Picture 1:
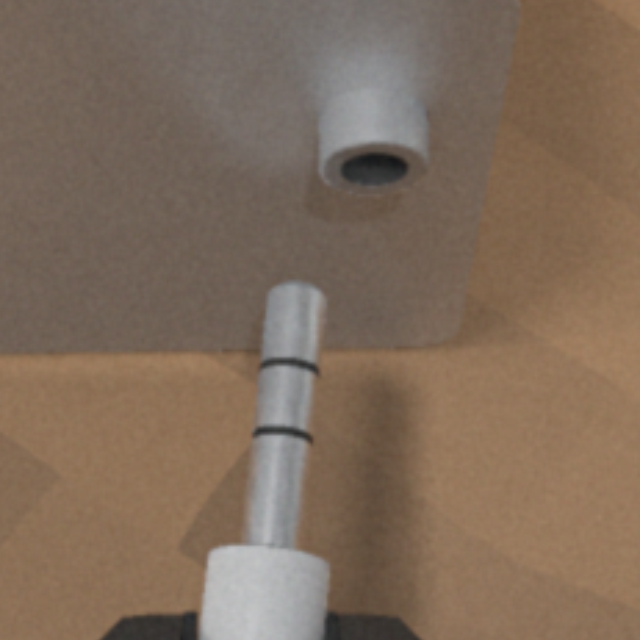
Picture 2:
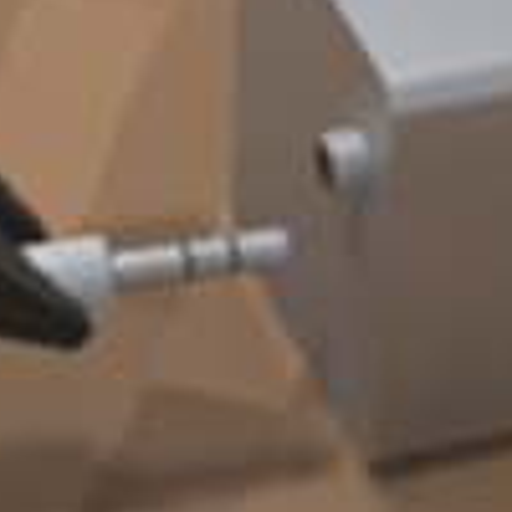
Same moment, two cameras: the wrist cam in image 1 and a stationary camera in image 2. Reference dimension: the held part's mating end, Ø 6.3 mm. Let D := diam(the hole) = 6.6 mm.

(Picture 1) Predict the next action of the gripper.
Swing the held part's back end 6 degrees to the right, pivoting on its leading end. Move the held part 7.8 mm to the right and 21.2 mm nearer to the camera. Then slide it straight in.
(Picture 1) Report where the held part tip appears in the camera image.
(298, 289)
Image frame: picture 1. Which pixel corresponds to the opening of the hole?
(374, 169)
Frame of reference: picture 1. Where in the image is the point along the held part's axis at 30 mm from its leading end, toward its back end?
(269, 561)
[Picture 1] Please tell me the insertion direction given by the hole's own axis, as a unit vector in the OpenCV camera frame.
[0.00, -0.94, 0.33]
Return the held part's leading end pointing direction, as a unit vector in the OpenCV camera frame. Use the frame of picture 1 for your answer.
[0.11, -0.95, 0.31]
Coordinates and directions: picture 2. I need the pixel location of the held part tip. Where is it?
(288, 245)
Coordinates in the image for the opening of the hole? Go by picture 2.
(325, 166)
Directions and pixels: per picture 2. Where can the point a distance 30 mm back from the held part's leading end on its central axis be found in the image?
(105, 274)
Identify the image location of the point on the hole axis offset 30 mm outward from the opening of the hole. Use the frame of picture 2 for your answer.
(142, 204)
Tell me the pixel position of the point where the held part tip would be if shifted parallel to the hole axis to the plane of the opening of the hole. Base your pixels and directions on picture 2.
(303, 242)
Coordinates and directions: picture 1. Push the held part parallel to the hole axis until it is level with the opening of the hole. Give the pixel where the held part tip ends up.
(298, 268)
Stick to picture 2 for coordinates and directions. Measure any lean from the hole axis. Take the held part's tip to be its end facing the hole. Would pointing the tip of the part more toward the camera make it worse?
Yes
